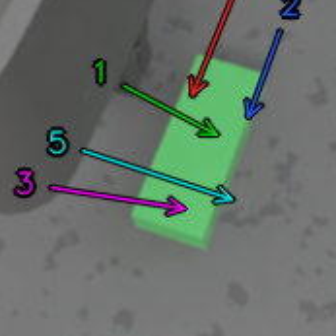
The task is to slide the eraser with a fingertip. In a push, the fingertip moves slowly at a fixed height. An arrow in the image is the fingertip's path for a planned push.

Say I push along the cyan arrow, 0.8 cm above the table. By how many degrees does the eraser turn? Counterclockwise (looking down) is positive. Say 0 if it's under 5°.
51
